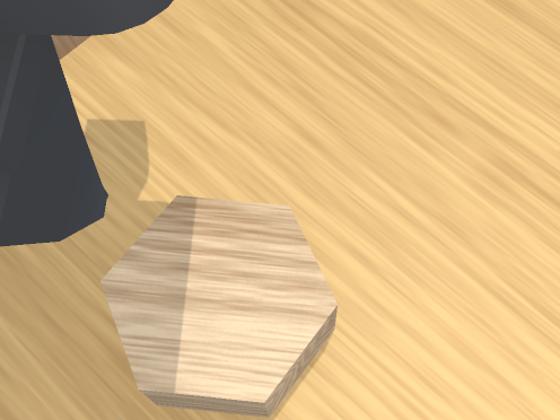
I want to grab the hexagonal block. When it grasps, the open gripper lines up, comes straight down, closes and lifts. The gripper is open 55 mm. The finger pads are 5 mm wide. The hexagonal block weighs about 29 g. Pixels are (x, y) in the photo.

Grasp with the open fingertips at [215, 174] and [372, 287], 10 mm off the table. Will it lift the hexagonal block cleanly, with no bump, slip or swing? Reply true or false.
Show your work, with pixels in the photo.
Way in: clear.
The fingers overlap it by 11 mm from their tips.
They only catch its edge, so the first finger pushes it aside.
Answer: false
